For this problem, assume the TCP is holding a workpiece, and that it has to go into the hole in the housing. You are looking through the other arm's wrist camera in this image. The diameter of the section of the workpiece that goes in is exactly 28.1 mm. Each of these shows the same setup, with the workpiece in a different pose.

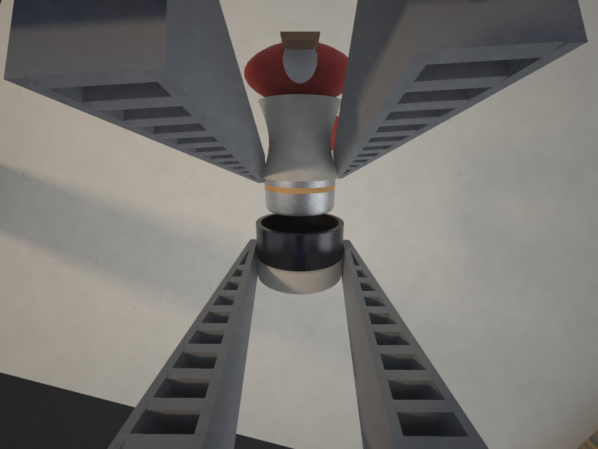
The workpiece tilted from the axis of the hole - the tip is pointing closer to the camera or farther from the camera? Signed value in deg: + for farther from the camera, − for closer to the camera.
0

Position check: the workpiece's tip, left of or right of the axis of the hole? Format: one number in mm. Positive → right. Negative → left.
0

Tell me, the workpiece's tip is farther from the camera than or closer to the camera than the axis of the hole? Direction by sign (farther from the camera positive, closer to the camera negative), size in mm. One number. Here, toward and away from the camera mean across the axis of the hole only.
+2
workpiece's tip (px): (299, 208)
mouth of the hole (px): (299, 221)
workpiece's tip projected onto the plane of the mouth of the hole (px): (299, 219)
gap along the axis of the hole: 5 mm

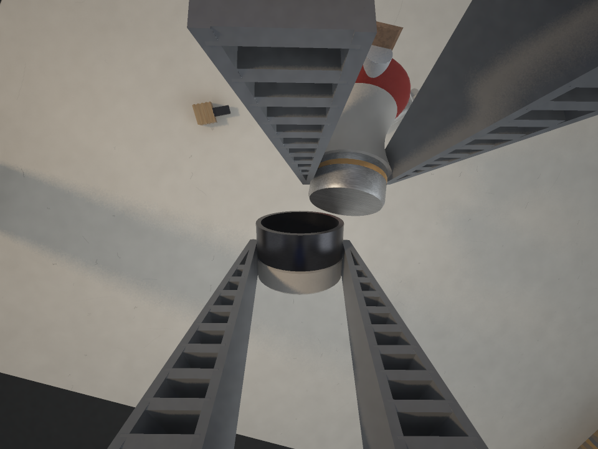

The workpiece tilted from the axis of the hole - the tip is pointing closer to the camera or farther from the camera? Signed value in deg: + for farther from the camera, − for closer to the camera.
-33

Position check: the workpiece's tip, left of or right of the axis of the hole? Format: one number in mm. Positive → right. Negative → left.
+17

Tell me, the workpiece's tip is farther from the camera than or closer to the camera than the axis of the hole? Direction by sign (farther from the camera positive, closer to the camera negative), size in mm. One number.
-7
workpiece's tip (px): (344, 203)
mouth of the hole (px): (299, 221)
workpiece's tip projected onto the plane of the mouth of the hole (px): (343, 227)
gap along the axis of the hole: 9 mm

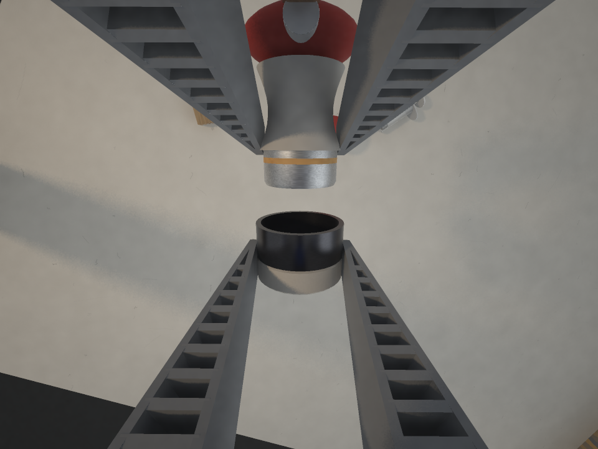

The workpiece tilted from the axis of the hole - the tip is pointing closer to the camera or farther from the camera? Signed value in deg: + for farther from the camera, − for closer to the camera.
0

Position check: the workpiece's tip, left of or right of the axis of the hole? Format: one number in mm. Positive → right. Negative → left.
0

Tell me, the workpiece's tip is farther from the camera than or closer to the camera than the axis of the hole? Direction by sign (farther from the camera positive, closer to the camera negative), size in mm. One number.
0
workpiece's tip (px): (300, 183)
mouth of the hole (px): (299, 221)
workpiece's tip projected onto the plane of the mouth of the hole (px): (299, 221)
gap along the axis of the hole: 15 mm

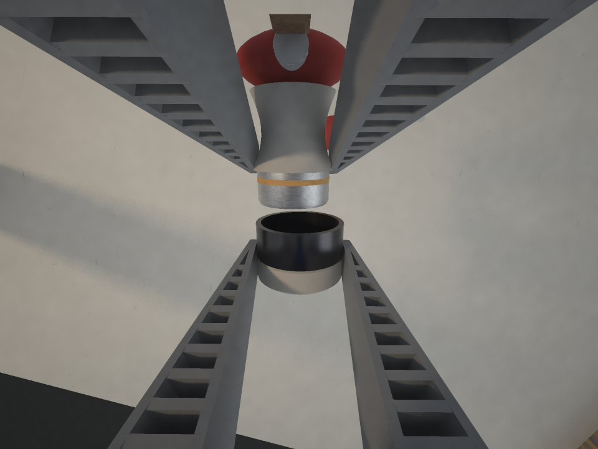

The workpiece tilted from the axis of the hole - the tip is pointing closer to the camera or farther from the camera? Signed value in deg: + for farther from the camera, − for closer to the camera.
0

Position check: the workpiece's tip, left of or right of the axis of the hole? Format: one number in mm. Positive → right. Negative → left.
-3
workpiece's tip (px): (293, 201)
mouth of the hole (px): (299, 221)
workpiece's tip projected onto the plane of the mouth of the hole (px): (293, 221)
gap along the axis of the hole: 8 mm

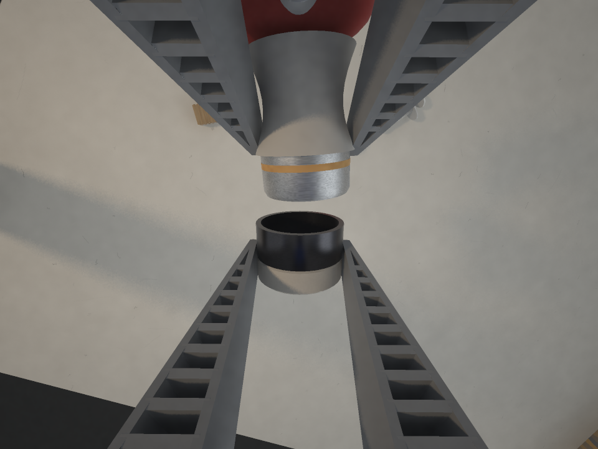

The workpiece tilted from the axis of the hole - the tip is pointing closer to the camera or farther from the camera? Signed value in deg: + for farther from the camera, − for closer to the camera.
+4

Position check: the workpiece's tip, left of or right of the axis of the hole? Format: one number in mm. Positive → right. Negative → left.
+2

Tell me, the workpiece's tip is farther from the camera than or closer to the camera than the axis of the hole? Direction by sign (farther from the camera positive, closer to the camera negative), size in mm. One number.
-17
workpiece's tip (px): (306, 191)
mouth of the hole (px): (299, 221)
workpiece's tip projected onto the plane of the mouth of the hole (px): (306, 234)
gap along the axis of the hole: 15 mm

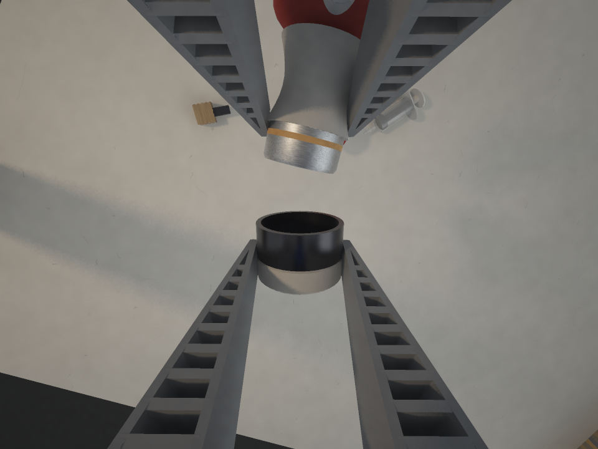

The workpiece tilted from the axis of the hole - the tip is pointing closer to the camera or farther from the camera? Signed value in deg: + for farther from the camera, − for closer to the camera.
-1

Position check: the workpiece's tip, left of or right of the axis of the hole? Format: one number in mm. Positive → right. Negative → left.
0

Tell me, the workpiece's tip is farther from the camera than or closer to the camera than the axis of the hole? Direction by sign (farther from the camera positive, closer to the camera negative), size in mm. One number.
-2
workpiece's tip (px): (299, 165)
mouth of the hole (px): (299, 221)
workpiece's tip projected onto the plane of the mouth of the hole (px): (299, 222)
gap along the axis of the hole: 23 mm
